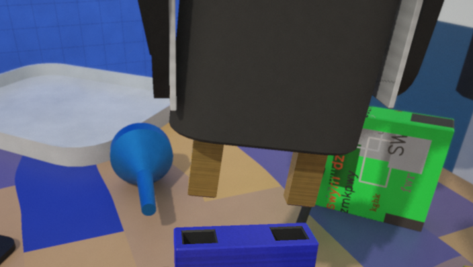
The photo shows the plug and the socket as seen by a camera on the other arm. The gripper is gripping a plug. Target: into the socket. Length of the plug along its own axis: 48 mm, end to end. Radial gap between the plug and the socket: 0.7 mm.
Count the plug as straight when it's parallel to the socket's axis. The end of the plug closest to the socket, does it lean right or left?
It leans left.
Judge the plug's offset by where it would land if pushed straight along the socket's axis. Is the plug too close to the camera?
Yes.
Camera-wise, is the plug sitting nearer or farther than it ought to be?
nearer
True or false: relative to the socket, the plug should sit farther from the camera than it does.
True
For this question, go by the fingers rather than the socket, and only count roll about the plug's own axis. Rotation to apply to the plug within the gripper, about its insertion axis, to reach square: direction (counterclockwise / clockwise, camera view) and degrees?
counterclockwise, 4°
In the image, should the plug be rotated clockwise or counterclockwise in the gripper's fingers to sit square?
counterclockwise
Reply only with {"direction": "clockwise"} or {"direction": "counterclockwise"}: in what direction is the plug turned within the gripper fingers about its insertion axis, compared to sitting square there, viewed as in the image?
{"direction": "clockwise"}
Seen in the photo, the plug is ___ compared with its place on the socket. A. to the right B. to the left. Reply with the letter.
A
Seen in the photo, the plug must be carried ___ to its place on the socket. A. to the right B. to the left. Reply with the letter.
B
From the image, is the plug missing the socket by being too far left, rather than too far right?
No
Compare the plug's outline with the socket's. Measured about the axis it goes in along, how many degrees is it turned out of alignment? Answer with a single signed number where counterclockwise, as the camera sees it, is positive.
-4 degrees
